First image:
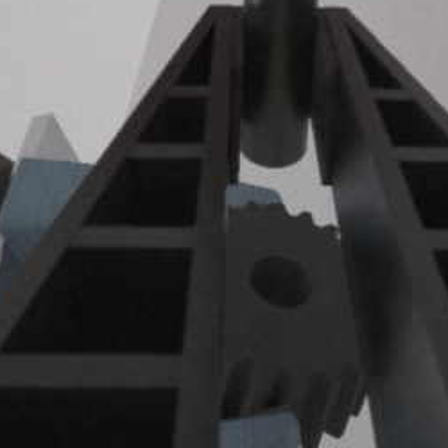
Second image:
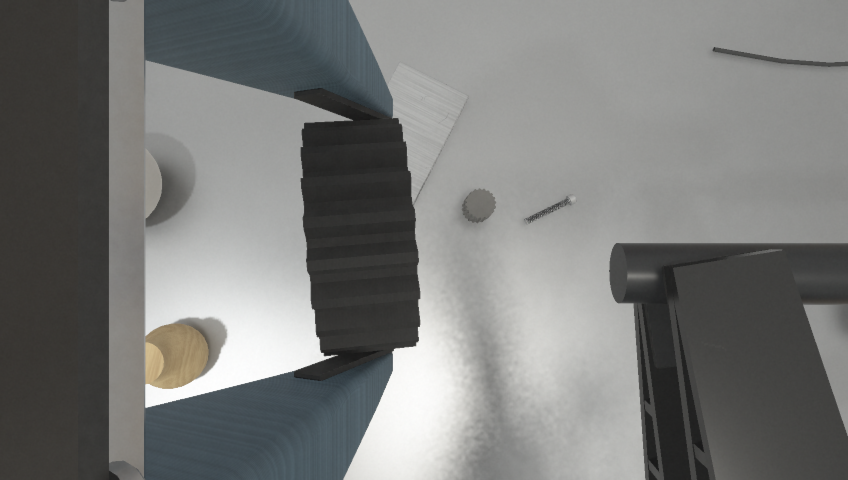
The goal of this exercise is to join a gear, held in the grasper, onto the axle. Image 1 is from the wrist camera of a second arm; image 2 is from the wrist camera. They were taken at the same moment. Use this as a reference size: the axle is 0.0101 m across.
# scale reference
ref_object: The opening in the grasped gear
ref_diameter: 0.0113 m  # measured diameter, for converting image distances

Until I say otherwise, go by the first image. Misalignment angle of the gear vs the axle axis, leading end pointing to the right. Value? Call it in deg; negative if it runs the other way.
+10

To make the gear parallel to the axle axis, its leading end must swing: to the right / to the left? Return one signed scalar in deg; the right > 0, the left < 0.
-10

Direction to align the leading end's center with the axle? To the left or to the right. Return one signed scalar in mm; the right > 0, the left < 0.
-2.5

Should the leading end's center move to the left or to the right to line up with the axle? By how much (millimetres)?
2.5 mm left

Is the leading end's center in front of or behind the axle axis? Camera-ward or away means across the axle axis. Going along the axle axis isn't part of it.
Behind

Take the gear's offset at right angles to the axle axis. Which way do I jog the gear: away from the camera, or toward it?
toward

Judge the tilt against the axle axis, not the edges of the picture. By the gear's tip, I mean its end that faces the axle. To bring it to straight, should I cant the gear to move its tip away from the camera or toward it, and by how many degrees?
Tip toward the camera, 6°

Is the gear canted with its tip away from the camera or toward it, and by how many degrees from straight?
Tip away from the camera, 6°
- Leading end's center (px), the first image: (281, 281)
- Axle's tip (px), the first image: (273, 144)
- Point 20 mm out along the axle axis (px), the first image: (267, 244)
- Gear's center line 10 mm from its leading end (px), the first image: (268, 324)
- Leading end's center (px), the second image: (404, 232)
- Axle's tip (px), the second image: (617, 273)
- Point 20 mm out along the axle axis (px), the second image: (497, 272)
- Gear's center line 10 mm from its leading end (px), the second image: (348, 237)
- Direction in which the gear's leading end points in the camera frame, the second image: [0.99, -0.08, 0.13]
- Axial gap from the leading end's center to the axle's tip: 36.0 mm
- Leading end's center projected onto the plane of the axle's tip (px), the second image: (612, 232)
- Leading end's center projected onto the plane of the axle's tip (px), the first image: (291, 114)

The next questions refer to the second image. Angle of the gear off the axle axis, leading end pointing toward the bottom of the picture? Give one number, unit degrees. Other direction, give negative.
-5

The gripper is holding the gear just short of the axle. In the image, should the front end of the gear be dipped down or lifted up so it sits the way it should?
down
